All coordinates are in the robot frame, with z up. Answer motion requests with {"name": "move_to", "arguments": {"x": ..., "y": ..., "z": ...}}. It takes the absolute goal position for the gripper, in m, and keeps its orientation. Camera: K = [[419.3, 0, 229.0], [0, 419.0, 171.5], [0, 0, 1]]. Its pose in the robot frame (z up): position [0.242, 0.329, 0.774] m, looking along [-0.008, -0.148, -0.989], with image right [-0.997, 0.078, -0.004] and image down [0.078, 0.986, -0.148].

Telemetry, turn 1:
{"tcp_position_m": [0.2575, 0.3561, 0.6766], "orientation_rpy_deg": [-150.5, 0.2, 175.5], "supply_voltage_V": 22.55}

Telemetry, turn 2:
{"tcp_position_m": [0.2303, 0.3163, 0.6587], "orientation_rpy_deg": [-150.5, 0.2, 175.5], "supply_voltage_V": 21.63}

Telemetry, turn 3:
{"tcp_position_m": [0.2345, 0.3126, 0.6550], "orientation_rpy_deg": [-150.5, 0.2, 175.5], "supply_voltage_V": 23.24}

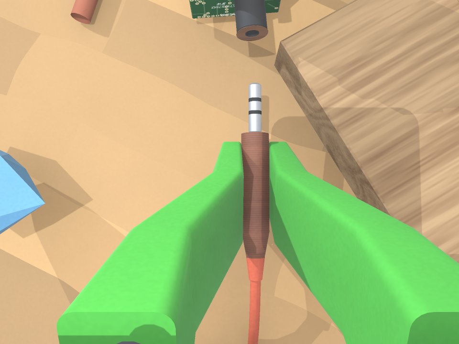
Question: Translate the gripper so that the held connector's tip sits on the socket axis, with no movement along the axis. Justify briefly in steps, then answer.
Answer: Now at [0.2345, 0.3126, 0.6550]
Move by [-0.0002, 0.0000, 0.0034]
x: 0.2345 - 0.0002 = 0.2343
y: 0.3126 + 0.0000 = 0.3126
z: 0.6550 + 0.0034 = 0.6584
So: {"name": "move_to", "arguments": {"x": 0.2343, "y": 0.3126, "z": 0.6584}}
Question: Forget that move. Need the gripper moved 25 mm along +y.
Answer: {"name": "move_to", "arguments": {"x": 0.2345, "y": 0.3376, "z": 0.6550}}
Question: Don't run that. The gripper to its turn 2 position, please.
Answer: {"name": "move_to", "arguments": {"x": 0.2303, "y": 0.3163, "z": 0.6587}}
